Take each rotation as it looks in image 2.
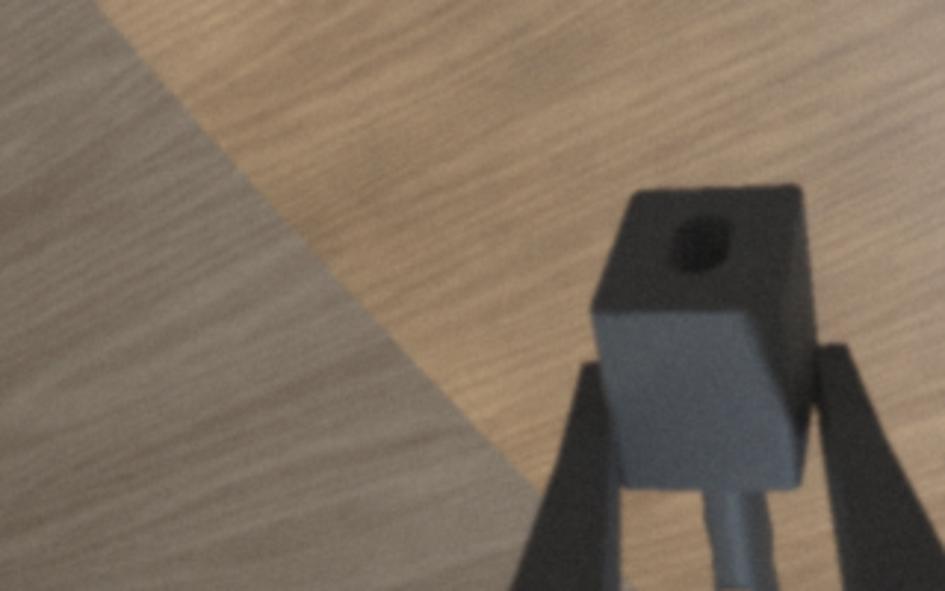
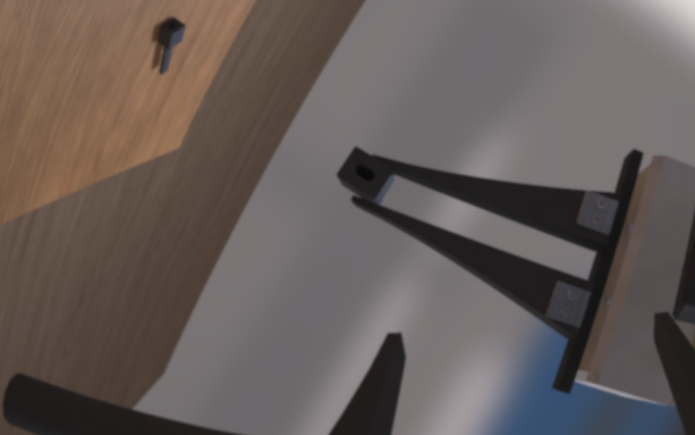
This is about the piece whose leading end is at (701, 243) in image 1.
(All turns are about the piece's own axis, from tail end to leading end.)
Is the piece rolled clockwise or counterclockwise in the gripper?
clockwise
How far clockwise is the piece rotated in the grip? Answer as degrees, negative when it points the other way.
+10.5
